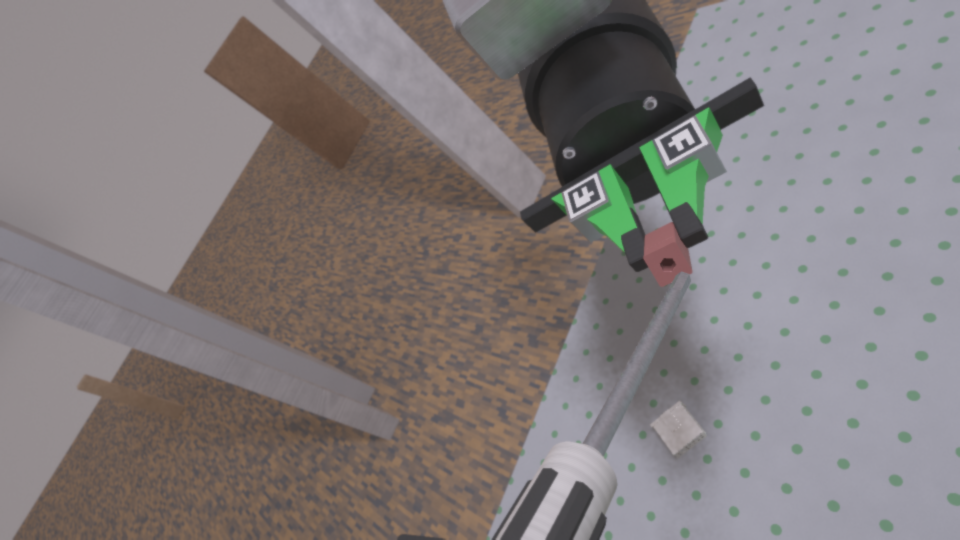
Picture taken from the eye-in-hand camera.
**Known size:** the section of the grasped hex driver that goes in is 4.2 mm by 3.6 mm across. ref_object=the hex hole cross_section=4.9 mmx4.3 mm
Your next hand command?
Tilt the grasped hex driver's tail end 16.0° right and 5.4° to the near side, pivoting on its leading end. Twist it 13.6° counterclockwise, as seen from its tail end. Shift the grasped hex driver 4.0 mm left and 3.6 mm to the far side. Then guide it straight in.

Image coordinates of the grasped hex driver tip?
(683, 277)

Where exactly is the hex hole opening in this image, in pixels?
(667, 264)

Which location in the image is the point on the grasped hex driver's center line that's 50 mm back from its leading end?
(625, 388)

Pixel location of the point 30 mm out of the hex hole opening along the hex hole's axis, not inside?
(670, 303)

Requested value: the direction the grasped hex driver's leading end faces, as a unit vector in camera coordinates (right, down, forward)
[0.52, -0.42, 0.75]

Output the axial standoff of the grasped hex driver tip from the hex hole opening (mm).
21.8 mm

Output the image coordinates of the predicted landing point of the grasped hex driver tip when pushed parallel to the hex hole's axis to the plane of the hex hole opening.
(680, 252)

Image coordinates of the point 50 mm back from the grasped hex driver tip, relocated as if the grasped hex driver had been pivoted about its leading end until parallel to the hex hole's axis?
(696, 372)
